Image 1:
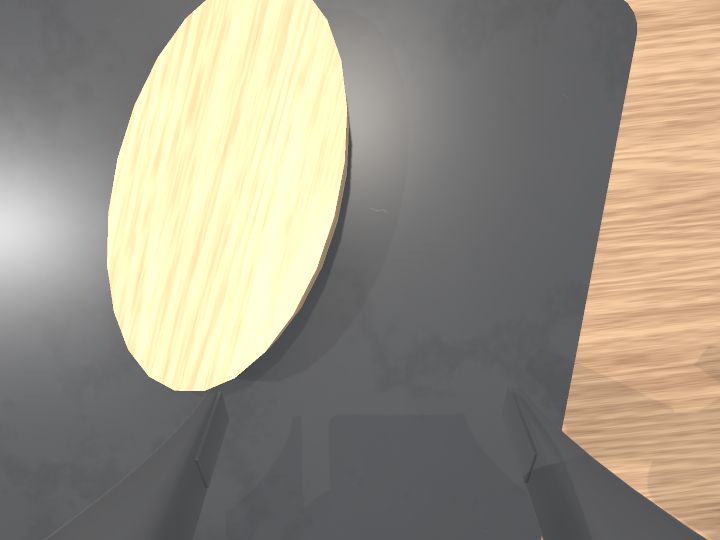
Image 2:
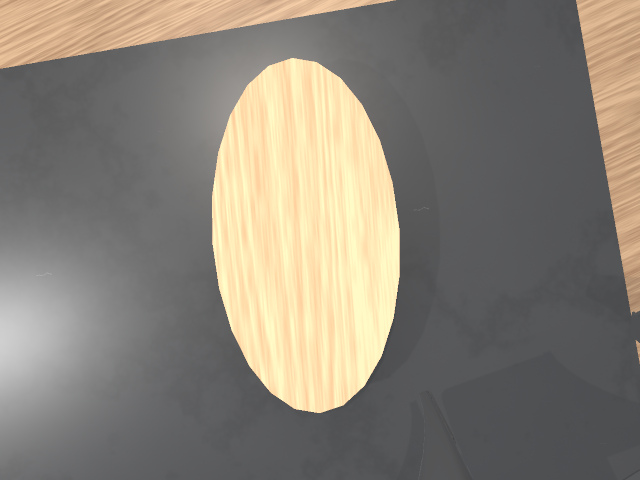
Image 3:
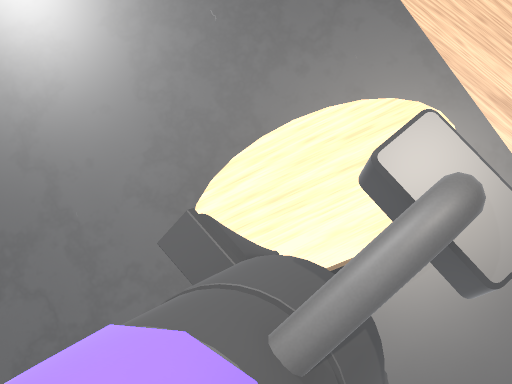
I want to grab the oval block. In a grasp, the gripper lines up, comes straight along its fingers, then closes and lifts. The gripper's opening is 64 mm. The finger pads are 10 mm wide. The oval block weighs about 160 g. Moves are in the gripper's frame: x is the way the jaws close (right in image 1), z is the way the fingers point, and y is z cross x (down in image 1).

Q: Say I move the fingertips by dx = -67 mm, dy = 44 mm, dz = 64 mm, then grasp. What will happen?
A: It slips out as the fingers close.

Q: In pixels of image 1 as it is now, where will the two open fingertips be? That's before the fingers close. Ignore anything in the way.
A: (122, 355) and (278, 353)

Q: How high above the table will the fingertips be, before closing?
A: 17 mm
